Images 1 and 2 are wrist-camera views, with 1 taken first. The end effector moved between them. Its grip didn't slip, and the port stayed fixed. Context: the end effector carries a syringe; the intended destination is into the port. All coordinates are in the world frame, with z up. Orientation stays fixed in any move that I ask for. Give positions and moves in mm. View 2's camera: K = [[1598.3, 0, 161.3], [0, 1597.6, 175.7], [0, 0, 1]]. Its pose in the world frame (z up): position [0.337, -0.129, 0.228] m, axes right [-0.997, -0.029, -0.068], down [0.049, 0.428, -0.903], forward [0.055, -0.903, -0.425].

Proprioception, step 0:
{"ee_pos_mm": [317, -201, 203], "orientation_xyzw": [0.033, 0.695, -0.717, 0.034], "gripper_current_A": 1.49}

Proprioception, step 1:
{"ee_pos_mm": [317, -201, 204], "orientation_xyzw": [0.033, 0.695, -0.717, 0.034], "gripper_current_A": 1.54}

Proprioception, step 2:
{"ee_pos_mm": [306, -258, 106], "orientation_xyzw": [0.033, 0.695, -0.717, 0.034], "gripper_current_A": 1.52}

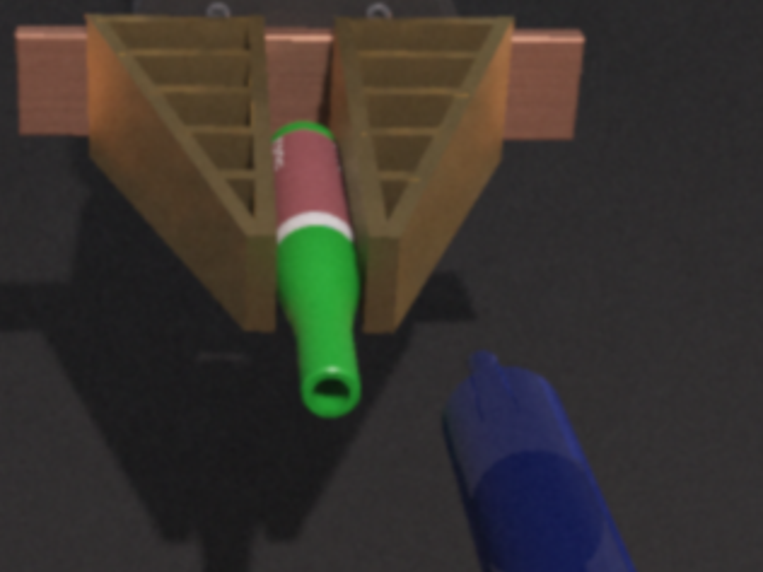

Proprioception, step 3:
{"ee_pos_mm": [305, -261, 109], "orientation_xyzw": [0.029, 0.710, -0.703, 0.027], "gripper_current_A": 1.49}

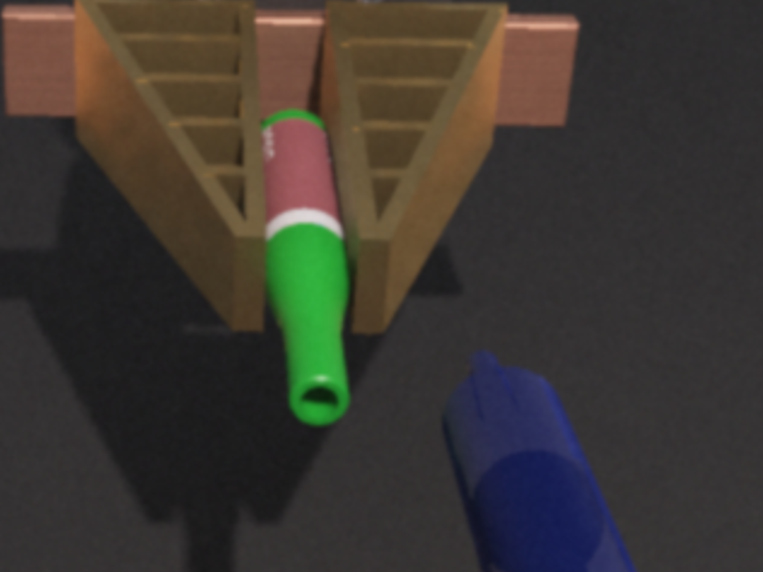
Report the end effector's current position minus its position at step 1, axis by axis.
[-12, -60, -95]
